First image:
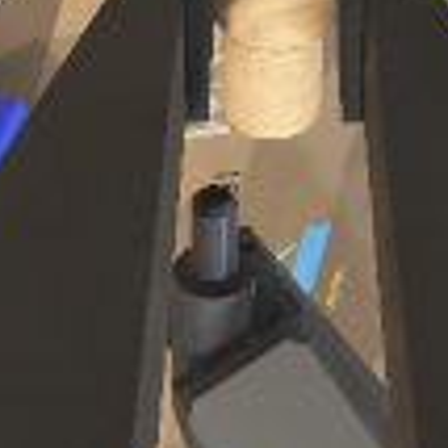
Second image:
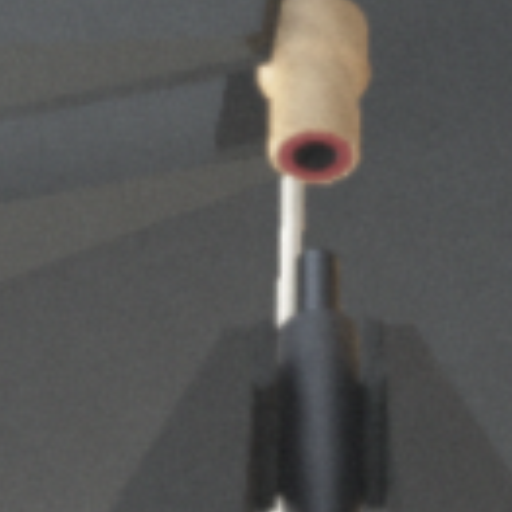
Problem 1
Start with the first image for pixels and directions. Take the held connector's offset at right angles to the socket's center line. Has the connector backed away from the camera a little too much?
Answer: No
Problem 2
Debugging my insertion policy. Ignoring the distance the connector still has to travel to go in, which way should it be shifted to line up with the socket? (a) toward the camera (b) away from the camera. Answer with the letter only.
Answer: b
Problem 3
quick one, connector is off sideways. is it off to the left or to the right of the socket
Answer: to the left
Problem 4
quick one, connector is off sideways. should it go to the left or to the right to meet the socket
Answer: to the right
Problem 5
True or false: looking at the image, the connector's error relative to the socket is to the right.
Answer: False
